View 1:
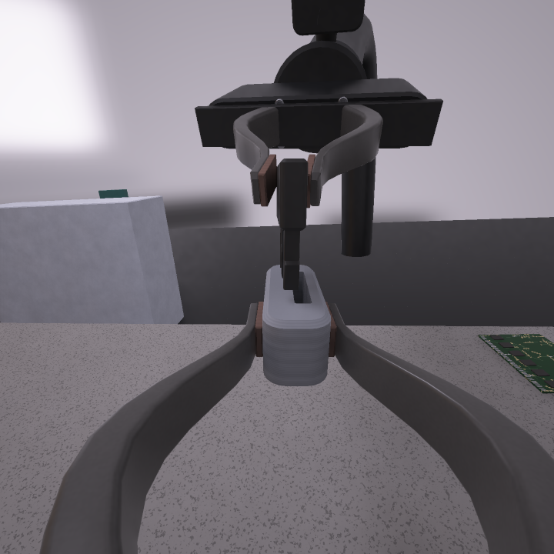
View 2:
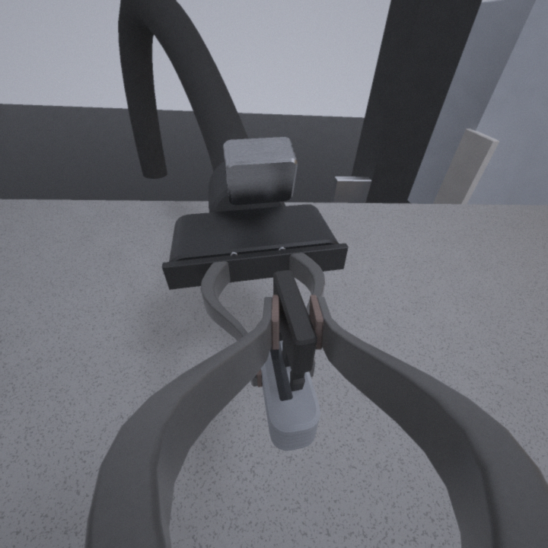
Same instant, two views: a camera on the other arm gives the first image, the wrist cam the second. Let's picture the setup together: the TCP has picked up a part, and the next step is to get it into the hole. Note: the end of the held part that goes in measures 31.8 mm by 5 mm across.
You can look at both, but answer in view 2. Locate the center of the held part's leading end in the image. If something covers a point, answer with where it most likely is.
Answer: x=289, y=360
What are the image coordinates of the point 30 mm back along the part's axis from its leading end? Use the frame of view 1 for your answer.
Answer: x=289, y=193
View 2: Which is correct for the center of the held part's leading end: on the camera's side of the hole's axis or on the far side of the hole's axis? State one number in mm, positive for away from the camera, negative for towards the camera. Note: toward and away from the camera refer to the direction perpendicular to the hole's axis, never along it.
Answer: +0.9
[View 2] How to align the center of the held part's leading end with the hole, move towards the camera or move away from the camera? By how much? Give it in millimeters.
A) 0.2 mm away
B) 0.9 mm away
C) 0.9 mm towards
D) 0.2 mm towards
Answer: C
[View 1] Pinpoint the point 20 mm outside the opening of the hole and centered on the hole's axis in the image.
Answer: x=301, y=233
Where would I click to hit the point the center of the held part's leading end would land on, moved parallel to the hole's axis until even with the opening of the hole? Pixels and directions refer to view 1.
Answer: x=288, y=285
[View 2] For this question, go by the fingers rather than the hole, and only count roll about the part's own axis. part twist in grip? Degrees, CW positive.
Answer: -13°
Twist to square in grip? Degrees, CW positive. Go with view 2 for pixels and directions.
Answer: +13°
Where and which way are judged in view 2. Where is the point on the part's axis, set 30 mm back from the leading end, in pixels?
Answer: x=291, y=318
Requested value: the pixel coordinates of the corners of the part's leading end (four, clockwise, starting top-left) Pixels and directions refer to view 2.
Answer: x=276, y=336, x=286, y=334, x=303, y=389, x=291, y=391
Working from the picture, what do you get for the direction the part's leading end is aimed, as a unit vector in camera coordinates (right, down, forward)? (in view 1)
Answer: [0.00, 0.95, 0.31]
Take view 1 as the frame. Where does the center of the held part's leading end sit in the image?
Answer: x=288, y=276
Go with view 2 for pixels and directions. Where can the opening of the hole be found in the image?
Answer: x=279, y=366
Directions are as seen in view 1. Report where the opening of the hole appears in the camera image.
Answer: x=299, y=285
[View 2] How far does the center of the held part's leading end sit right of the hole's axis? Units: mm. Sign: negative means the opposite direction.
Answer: +4.3
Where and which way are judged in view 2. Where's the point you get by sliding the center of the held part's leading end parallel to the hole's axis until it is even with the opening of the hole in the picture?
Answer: x=288, y=364
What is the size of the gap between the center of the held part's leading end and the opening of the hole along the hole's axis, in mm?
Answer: 3.6 mm
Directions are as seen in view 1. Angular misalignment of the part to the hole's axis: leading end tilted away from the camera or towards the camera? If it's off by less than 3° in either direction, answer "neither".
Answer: neither
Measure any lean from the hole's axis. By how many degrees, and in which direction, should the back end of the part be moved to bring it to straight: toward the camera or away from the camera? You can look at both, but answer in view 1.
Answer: 2°, toward the camera
